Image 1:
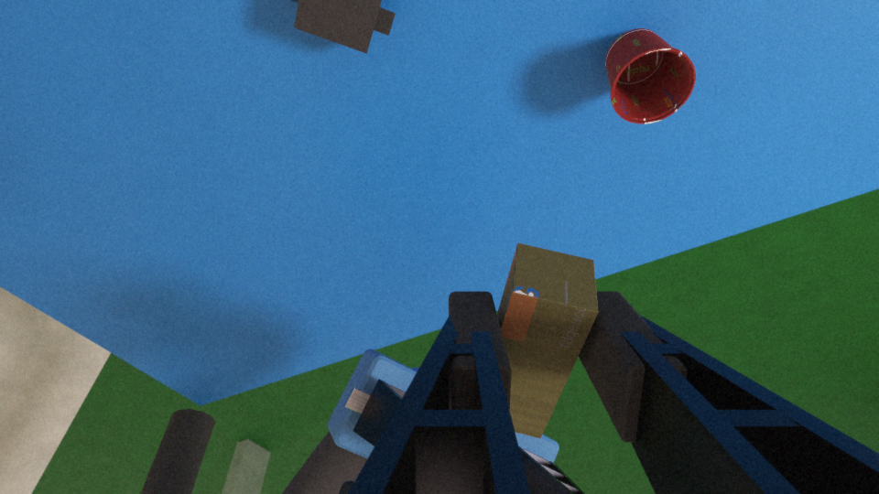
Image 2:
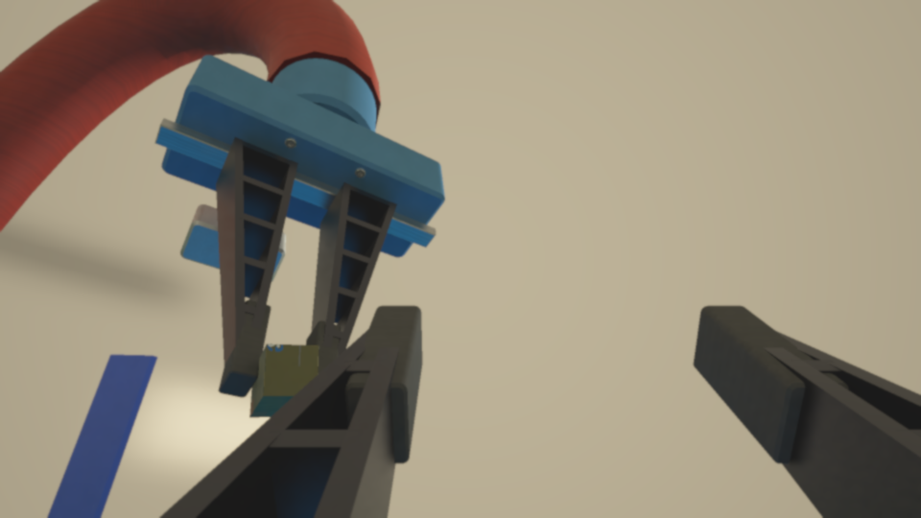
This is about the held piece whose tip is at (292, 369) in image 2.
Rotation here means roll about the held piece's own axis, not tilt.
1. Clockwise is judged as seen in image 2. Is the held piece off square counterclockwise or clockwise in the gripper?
Counterclockwise
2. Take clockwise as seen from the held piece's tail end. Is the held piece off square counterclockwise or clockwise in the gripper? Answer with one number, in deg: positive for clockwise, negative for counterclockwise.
11
